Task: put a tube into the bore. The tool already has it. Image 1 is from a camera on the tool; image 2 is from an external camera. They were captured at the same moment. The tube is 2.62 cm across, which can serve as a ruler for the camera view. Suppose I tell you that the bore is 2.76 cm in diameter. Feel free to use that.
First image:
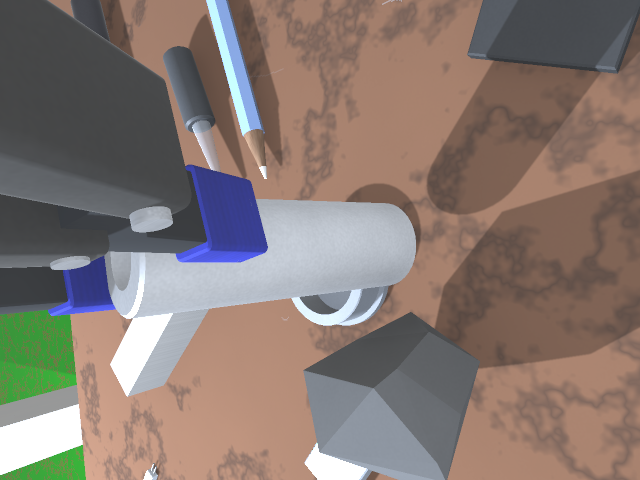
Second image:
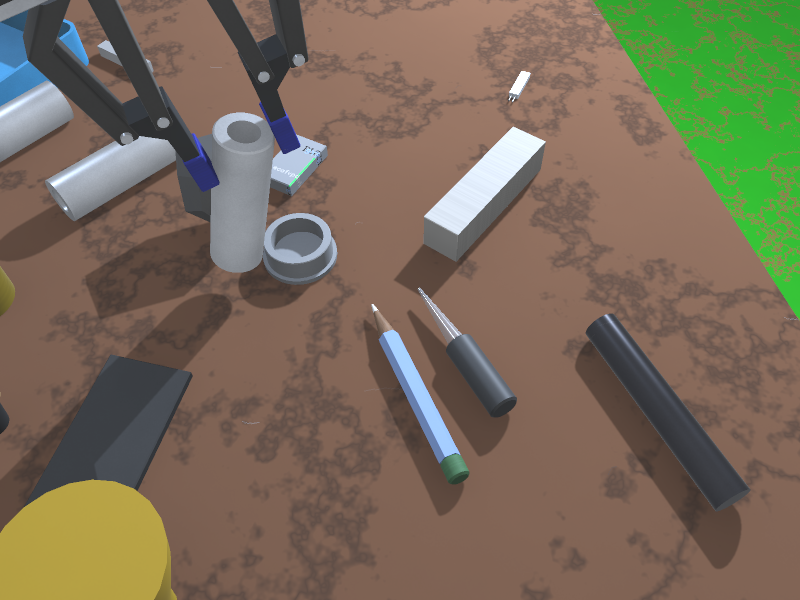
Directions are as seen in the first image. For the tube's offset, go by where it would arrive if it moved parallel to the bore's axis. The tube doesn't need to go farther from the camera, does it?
Yes, it does.

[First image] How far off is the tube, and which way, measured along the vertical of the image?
9 mm toward the top

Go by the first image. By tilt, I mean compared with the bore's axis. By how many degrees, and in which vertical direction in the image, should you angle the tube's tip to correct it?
2° up

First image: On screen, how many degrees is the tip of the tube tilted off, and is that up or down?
2°, down

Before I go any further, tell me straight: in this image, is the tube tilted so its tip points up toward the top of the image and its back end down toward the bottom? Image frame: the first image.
No

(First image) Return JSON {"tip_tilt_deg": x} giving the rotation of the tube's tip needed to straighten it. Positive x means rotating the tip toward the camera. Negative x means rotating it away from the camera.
{"tip_tilt_deg": -13}

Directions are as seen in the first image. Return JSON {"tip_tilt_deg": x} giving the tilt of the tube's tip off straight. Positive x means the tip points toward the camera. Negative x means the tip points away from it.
{"tip_tilt_deg": 13}
